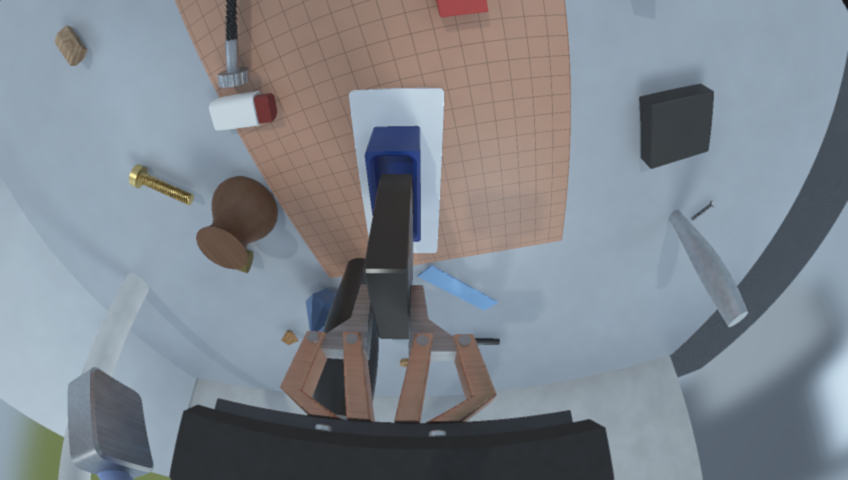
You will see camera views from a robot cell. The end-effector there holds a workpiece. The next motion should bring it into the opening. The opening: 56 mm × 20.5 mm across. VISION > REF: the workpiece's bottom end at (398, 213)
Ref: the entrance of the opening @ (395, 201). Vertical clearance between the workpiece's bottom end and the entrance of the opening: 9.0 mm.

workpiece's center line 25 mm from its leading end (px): (395, 246)
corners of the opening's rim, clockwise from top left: (372, 158), (412, 157), (414, 237), (381, 237)
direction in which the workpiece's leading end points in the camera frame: [0.00, -0.72, 0.69]
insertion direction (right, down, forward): [0.00, -0.72, 0.69]
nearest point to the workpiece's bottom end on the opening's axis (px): (394, 211)
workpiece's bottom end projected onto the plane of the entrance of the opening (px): (399, 203)
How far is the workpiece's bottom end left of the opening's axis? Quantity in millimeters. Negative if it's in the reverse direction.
-2
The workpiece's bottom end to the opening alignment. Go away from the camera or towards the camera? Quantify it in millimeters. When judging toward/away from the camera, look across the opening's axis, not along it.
1 mm towards
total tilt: 0°
